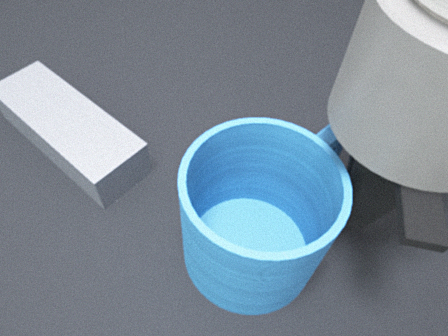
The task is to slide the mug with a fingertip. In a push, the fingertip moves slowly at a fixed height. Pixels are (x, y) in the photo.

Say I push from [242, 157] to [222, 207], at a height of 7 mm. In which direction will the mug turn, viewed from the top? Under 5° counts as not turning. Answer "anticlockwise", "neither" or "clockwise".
anticlockwise
